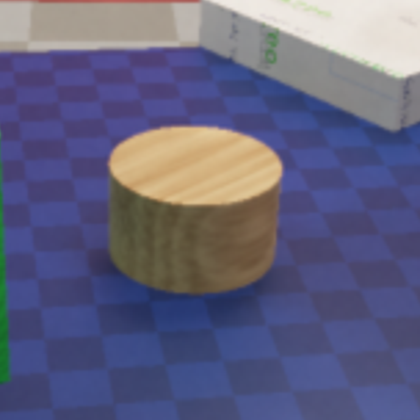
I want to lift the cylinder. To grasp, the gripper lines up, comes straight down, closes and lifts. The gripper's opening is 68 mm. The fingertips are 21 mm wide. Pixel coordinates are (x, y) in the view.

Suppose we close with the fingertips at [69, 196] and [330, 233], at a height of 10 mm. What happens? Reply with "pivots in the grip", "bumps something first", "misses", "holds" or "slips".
holds
